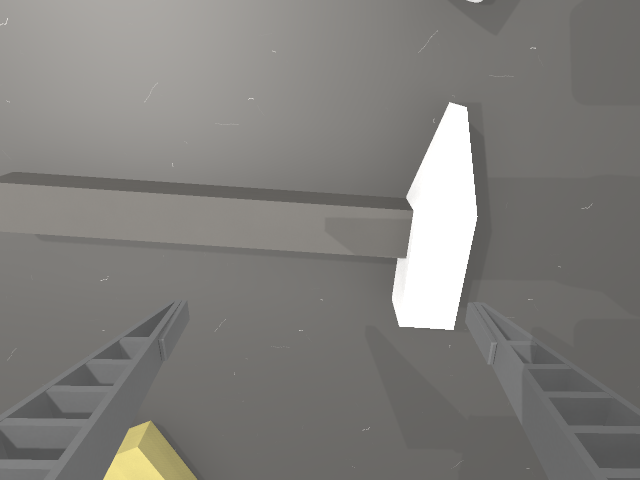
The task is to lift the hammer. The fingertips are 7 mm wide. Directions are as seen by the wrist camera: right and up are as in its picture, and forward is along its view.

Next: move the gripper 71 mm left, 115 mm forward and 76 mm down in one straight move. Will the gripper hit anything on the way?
No

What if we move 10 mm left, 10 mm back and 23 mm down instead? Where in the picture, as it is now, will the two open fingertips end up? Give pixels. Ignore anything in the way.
(146, 391) and (444, 395)

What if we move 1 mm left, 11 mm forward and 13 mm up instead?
(195, 266) and (452, 268)

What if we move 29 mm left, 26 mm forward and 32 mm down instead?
(133, 381) and (366, 383)
